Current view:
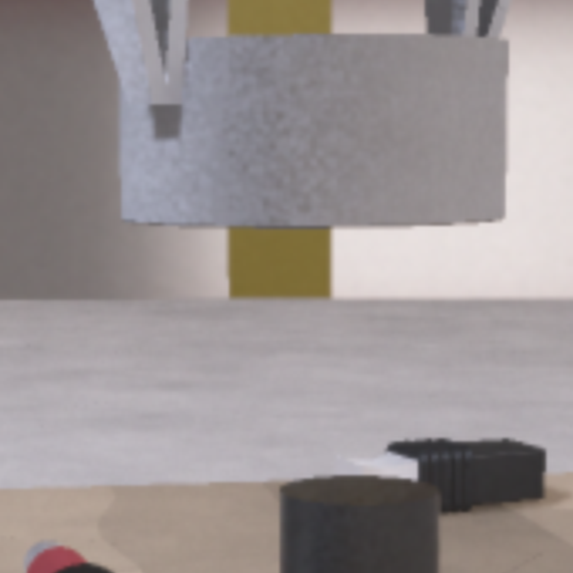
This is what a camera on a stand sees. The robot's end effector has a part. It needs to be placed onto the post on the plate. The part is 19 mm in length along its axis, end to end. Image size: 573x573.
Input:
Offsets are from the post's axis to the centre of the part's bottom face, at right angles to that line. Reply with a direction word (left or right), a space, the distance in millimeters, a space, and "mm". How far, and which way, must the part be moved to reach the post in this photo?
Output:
right 5.4 mm
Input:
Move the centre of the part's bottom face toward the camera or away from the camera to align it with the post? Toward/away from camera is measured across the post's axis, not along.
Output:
Toward
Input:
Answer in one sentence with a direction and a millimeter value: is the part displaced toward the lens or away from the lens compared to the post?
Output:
It is displaced 6.2 mm away from the lens.
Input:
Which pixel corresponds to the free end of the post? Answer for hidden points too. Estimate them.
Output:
(359, 489)
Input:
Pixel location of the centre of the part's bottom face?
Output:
(311, 219)
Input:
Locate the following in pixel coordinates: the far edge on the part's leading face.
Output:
(313, 211)
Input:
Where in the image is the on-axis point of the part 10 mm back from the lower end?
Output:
(311, 129)
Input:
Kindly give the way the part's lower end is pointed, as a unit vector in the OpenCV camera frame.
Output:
[0.01, 0.99, 0.14]
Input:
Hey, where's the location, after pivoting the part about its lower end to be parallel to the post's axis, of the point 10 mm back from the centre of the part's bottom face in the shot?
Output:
(311, 129)
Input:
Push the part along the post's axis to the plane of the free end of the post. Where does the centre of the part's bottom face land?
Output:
(311, 479)
